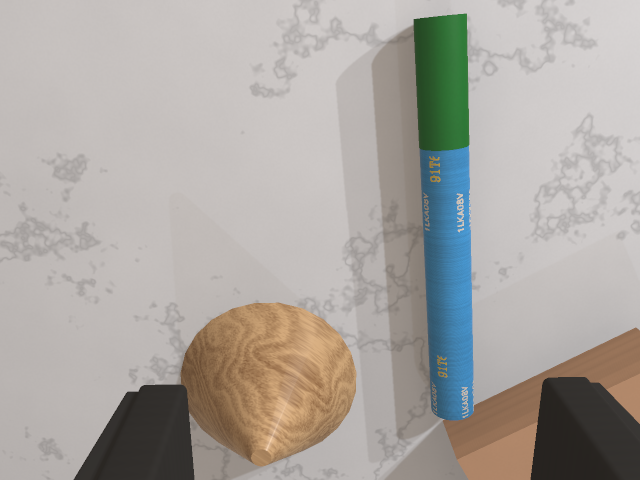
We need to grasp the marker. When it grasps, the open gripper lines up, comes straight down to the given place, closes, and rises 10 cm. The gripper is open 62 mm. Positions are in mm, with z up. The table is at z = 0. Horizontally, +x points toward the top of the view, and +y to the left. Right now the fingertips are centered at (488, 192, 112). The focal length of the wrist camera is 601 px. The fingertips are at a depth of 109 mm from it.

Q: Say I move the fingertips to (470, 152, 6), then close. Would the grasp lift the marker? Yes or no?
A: Yes

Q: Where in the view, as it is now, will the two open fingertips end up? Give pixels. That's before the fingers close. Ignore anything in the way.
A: (360, 298) and (531, 295)

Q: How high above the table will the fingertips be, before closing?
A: 6 mm
